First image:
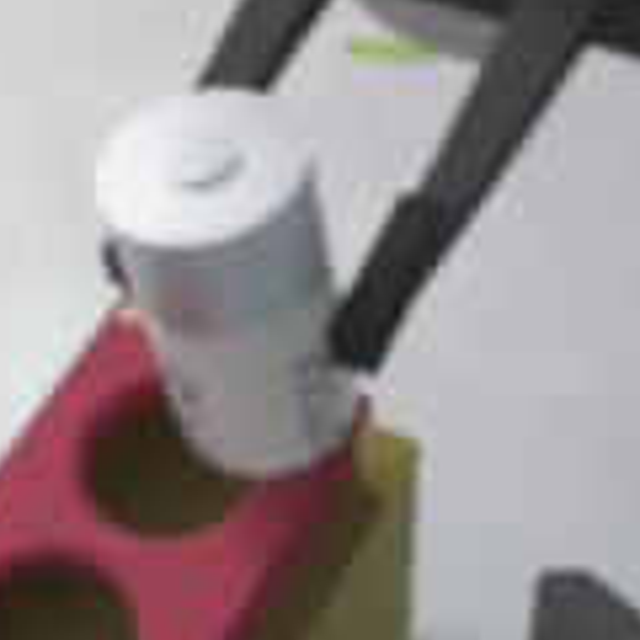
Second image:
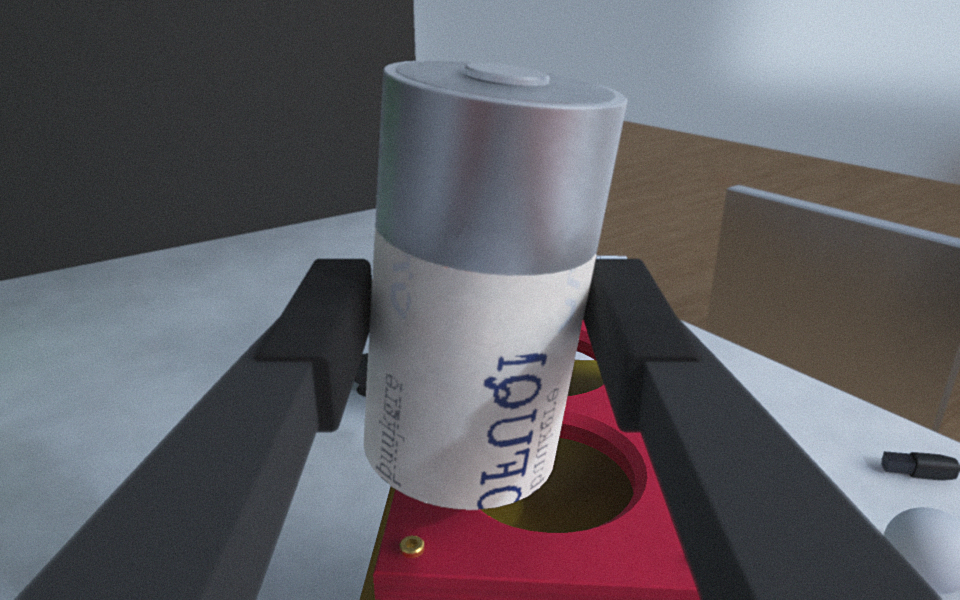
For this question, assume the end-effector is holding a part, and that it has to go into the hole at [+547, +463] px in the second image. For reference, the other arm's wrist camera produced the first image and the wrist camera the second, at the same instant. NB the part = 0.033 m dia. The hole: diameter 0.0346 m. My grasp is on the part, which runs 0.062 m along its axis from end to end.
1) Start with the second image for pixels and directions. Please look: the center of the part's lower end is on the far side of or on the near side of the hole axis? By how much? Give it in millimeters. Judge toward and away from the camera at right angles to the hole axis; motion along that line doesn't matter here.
13 mm to the near side
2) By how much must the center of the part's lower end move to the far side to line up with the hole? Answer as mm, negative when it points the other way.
13
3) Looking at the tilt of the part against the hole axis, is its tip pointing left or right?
Left
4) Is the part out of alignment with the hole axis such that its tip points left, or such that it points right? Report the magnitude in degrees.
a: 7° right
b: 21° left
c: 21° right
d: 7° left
d
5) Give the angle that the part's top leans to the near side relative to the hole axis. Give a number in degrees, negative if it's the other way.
1
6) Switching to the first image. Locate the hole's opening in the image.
(169, 456)
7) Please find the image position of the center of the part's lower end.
(269, 400)
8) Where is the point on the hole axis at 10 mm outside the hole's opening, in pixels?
(161, 430)
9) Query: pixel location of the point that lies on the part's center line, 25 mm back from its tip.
(244, 314)
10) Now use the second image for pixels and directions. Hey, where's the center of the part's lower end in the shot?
(459, 443)
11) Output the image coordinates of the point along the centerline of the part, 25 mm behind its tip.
(475, 315)
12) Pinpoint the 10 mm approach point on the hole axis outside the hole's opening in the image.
(549, 420)
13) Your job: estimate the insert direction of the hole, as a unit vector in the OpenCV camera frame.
[0.00, 0.91, 0.41]
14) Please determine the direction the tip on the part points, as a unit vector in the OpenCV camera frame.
[-0.11, 0.89, 0.43]
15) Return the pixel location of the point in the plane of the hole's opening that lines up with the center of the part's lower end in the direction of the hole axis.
(460, 504)
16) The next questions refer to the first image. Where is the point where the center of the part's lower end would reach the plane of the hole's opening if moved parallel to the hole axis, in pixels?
(274, 437)
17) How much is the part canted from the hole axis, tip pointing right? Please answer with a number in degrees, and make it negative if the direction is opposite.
5
